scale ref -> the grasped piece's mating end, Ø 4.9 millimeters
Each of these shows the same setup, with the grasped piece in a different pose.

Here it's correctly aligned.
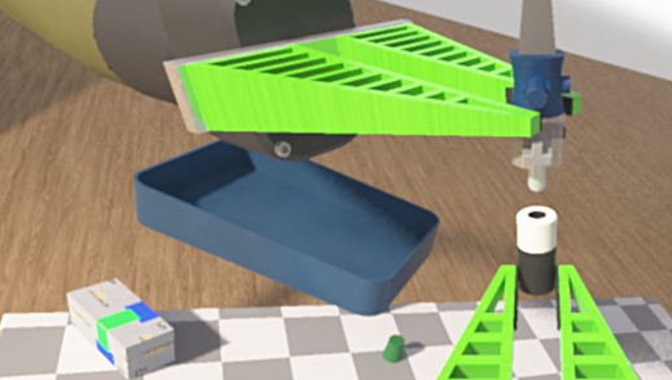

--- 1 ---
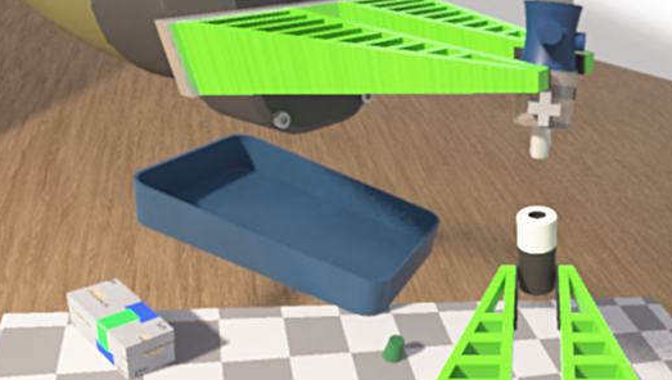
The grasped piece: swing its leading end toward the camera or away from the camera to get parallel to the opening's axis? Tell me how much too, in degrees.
Away, 9.8 degrees
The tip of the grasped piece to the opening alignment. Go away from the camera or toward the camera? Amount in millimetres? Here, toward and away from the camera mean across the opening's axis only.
Away, 6.0 mm
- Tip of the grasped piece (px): [539, 157]
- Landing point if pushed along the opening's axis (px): [539, 224]

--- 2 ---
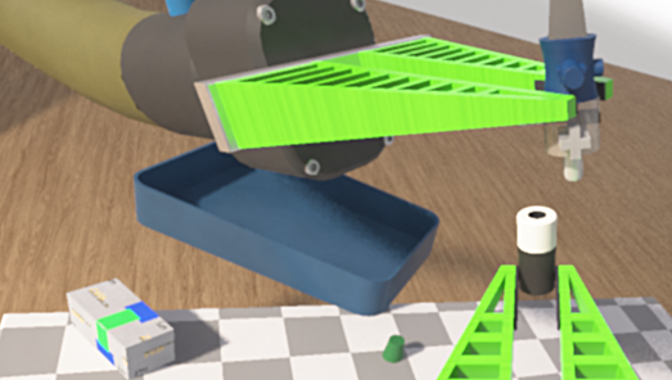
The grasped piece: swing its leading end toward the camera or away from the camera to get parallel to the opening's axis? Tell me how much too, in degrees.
Away, 3.0 degrees
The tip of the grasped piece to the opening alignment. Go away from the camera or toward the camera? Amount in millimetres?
Away, 1.6 mm
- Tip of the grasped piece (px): [573, 178]
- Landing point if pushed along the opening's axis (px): [572, 217]

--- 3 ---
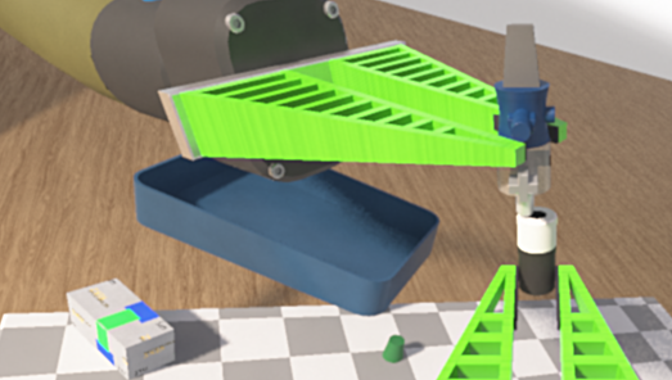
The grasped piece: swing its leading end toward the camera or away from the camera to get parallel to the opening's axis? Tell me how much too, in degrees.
Toward, 0.1 degrees
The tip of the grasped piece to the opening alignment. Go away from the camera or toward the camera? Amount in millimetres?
Away, 0.8 mm
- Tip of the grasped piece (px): [525, 213]
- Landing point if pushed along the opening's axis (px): [525, 216]

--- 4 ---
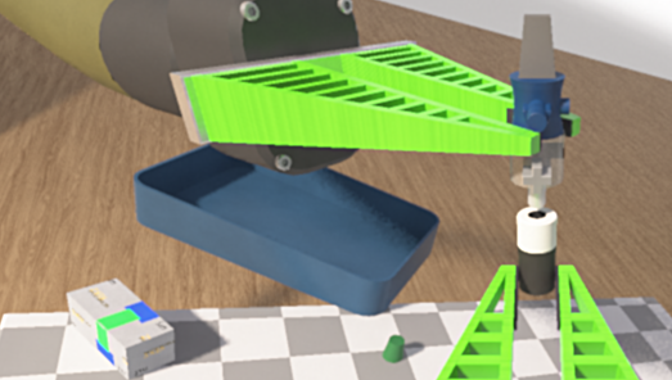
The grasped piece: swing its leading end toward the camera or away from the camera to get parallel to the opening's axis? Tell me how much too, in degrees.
Toward, 0.1 degrees
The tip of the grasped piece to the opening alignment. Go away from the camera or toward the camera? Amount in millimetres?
0.0 mm
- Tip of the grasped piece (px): [536, 205]
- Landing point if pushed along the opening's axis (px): [536, 214]

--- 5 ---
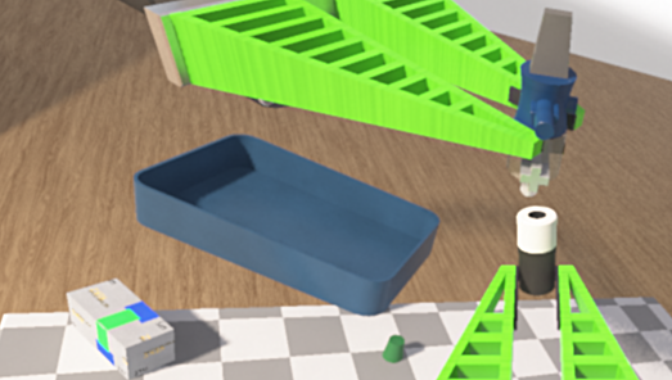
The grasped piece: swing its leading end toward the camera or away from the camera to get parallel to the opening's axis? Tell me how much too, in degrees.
Toward, 11.0 degrees
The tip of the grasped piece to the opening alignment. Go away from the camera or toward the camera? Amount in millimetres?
Toward, 2.4 mm
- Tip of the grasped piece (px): [528, 192]
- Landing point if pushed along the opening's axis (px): [528, 211]

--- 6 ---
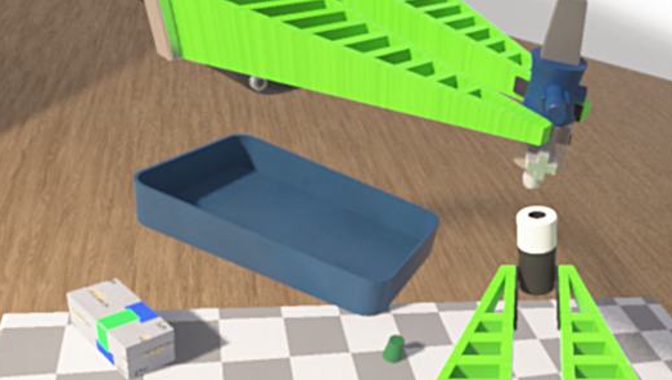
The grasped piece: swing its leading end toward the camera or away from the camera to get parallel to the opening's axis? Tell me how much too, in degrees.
Toward, 8.0 degrees
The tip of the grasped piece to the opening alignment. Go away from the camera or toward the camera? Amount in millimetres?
Toward, 0.9 mm
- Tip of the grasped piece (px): [530, 184]
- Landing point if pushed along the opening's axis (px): [531, 213]

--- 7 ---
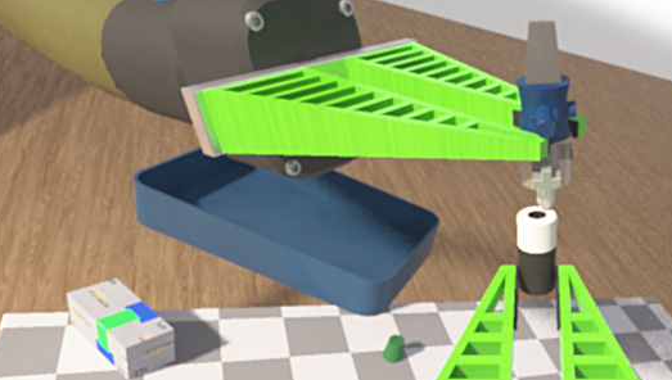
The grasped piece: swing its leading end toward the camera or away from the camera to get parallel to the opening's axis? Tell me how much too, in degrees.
Toward, 2.7 degrees
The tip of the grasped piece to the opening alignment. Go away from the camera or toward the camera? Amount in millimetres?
Toward, 3.5 mm
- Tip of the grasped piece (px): [546, 205]
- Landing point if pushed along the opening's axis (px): [546, 209]
